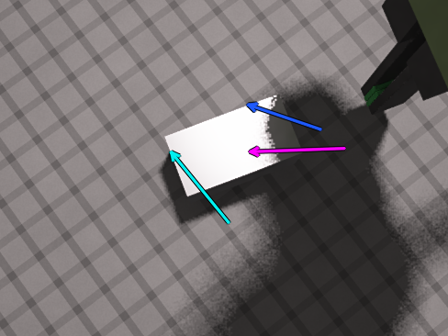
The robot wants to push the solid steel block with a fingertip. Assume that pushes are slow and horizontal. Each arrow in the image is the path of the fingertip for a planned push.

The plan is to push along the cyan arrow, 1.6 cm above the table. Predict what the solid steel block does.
It slides, and turns clockwise by about 45° (seen from above).
